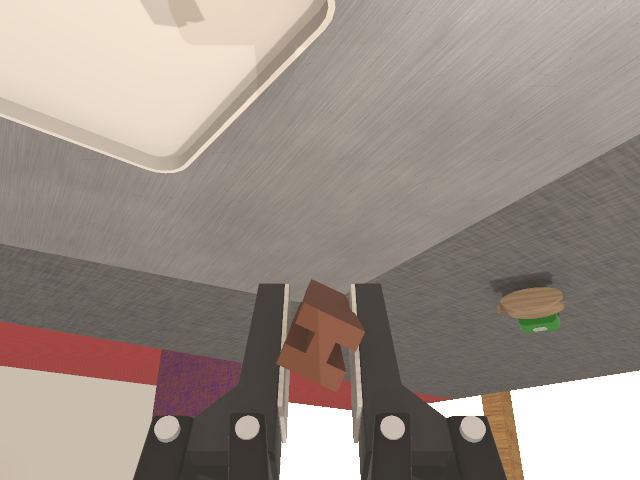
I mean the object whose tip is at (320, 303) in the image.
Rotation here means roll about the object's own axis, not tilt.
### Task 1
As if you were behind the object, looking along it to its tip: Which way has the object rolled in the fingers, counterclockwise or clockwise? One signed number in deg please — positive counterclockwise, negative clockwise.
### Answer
-25
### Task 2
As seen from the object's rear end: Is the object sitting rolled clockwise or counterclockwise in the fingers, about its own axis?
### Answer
Clockwise
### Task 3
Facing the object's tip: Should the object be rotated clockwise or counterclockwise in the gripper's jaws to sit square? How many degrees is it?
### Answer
Clockwise, 25 degrees
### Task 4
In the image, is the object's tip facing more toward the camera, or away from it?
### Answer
Away
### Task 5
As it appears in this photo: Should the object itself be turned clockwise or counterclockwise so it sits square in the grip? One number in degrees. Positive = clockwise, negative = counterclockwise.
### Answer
-25
